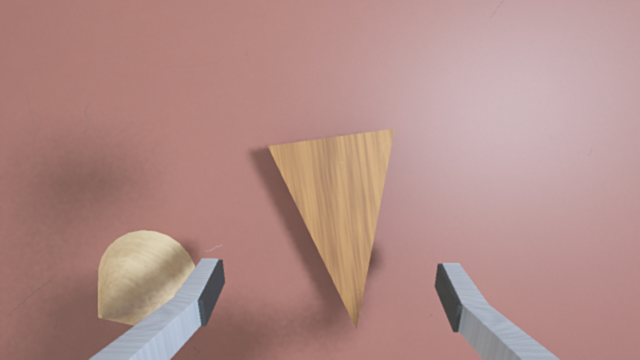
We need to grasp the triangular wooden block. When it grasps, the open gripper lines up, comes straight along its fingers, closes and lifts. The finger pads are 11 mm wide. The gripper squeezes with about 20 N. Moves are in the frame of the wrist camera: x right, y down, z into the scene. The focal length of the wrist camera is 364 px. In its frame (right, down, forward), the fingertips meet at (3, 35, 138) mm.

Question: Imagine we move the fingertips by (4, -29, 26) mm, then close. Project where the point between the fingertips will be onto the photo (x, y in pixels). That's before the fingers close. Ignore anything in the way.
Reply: (335, 193)

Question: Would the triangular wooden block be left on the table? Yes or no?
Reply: No
